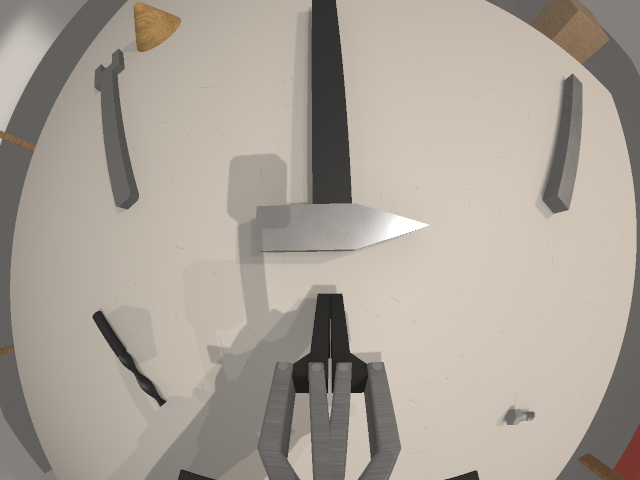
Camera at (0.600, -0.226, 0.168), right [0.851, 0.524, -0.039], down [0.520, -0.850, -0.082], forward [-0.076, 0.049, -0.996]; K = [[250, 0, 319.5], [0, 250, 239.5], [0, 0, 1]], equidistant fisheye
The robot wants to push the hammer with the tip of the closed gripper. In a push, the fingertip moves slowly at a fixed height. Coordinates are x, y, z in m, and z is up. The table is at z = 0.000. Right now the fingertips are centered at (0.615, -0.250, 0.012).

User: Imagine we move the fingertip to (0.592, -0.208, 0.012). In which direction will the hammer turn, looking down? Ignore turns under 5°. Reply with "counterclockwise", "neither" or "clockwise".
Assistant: neither
